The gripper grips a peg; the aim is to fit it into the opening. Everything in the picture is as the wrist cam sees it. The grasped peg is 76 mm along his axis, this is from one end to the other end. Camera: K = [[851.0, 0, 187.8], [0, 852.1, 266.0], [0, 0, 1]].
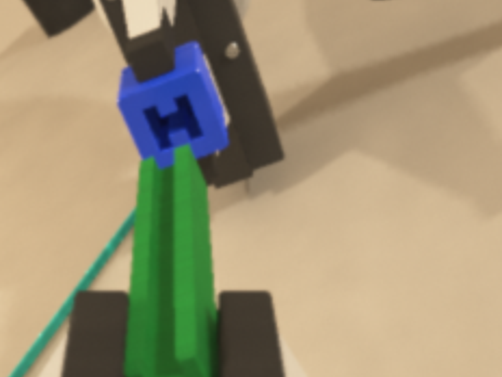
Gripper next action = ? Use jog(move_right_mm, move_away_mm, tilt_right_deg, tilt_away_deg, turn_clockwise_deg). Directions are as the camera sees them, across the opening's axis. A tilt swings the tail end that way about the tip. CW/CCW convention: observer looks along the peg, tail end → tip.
jog(0.0, -0.1, 0, 0, 0)
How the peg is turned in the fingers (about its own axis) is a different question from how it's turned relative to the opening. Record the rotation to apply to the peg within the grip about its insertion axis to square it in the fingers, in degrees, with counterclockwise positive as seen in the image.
-22°
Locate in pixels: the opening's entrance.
(173,123)
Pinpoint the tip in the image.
(173,173)
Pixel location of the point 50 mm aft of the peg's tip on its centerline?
(173,295)
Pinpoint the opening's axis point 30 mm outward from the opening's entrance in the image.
(173,174)
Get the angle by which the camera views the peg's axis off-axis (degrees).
26°
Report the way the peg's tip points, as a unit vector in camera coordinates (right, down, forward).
[-0.01, -0.53, 0.85]
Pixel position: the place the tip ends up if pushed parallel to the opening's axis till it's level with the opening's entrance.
(173,124)
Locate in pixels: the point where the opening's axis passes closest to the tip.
(173,173)
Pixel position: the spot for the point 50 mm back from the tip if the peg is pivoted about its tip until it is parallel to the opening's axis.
(174,295)
